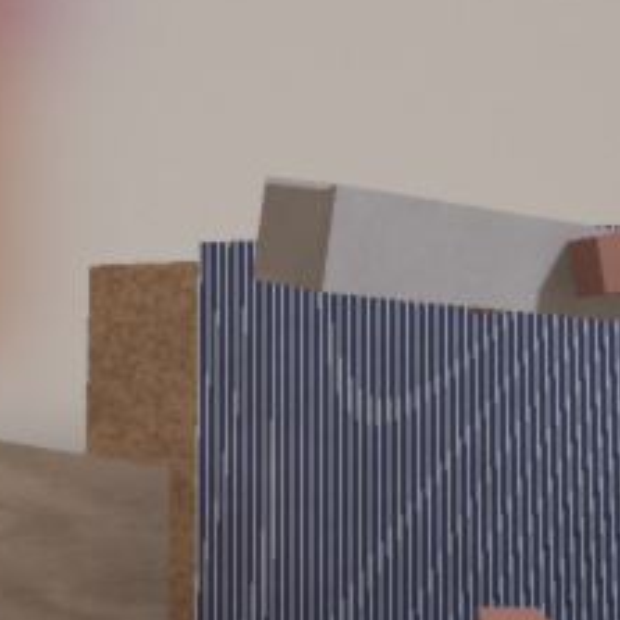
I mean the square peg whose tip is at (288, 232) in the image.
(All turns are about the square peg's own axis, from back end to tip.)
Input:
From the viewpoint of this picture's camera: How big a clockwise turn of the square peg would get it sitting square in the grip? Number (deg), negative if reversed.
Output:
-14
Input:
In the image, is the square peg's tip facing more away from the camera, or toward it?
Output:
Toward
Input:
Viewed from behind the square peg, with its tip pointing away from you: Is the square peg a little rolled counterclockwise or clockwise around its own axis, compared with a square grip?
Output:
Counterclockwise
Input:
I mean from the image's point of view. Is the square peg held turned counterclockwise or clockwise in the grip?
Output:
Clockwise
